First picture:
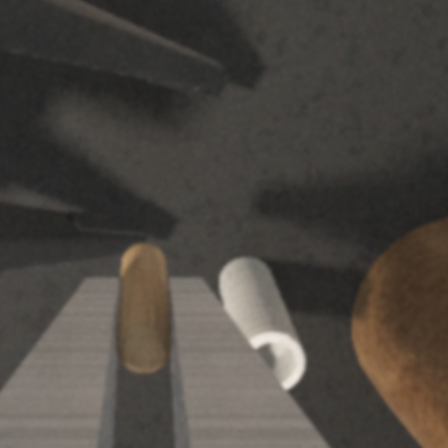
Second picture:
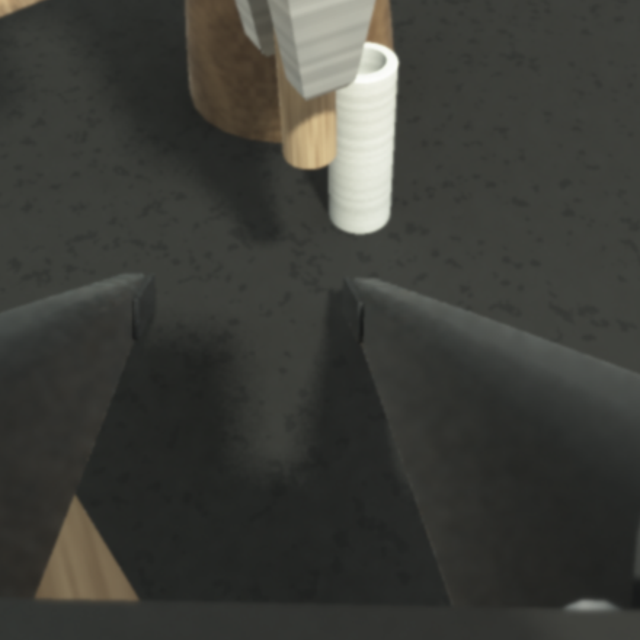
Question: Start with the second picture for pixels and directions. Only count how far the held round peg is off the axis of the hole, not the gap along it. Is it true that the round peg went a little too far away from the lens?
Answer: No
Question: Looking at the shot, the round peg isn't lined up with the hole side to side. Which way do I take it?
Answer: Right
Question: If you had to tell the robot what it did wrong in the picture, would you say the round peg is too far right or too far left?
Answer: I'd say it's too far left.
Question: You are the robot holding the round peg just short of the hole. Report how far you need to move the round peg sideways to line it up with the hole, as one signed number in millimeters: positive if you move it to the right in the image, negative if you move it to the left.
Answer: +10.1 mm
